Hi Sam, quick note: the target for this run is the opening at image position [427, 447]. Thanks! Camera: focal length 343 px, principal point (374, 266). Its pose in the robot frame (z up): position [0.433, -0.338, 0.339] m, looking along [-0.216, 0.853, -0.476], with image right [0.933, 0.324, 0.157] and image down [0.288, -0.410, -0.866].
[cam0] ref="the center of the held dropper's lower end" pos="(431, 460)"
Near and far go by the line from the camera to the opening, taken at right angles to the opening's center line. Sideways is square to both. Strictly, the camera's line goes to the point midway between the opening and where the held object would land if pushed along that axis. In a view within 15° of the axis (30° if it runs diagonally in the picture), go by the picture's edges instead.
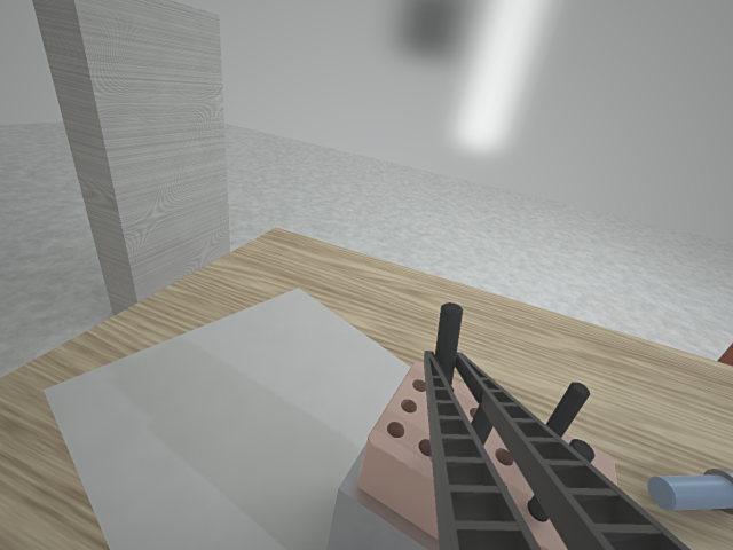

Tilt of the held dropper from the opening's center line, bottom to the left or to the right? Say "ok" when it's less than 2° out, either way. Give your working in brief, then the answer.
Bottom at (431, 460)
50 mm back along its center line: (441, 382)
If it were straight, that would be at (457, 395)
The difference has a component of 18.8 px to the left
At about 2.26 px/mm, that's 18.8 / 2.26 = 8.3 mm
Its back end leans asin(8.3 / 50) = 10° that way, so its bottom points to the right
Answer: Right
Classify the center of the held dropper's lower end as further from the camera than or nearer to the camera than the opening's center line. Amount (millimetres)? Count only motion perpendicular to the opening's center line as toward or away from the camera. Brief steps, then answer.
Bottom at (431, 460), opening at (427, 447)
Gap along the axis ≈ 1.6 mm
Pushed straight in, it lands at (430, 461)
Its miss has a component of 11.1 px nearer to the camera
Scale that way ≈ 1.62 px/mm
Offset = 11.1 / 1.62 = 6.9 mm
Answer: Nearer, 6.9 mm
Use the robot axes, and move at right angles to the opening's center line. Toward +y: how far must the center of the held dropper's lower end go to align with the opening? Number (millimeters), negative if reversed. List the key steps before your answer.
Move to the right ≈ -4.0 mm, along [0.99, -0.13, 0.00]
Move further from the camera ≈ 6.8 mm, along [0.13, 0.99, 0.00]
y: -4.0 × -0.13 + 6.8 × 0.99 = 7.3 mm
Answer: 7.3
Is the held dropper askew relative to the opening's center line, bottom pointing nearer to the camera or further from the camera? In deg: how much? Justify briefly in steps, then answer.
Bottom at (431, 460)
50 mm back along its center line: (441, 382)
If it were straight, that would be at (457, 395)
The difference has a component of 5.7 px further from the camera
At about 1.52 px/mm, that's 5.7 / 1.52 = 3.8 mm
Its back end leans asin(3.8 / 50) = 4° that way, so its bottom points nearer to the camera
Answer: Nearer, 4°
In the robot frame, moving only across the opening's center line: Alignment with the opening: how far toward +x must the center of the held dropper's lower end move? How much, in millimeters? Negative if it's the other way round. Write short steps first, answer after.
Move to the right ≈ -4.0 mm, along [0.99, -0.13, 0.00]
Move further from the camera ≈ 6.8 mm, along [0.13, 0.99, 0.00]
x: -4.0 × 0.99 + 6.8 × 0.13 = -3.1 mm
Answer: -3.1
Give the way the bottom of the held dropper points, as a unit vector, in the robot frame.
[0.15, -0.10, -0.98]
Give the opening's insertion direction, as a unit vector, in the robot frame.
[0.00, 0.00, -1.00]
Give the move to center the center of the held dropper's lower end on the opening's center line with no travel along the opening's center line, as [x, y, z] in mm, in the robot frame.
[-3.1, 7.3, 0.0]
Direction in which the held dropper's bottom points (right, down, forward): [-0.04, 0.94, 0.35]
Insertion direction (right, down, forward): [-0.16, 0.87, 0.48]
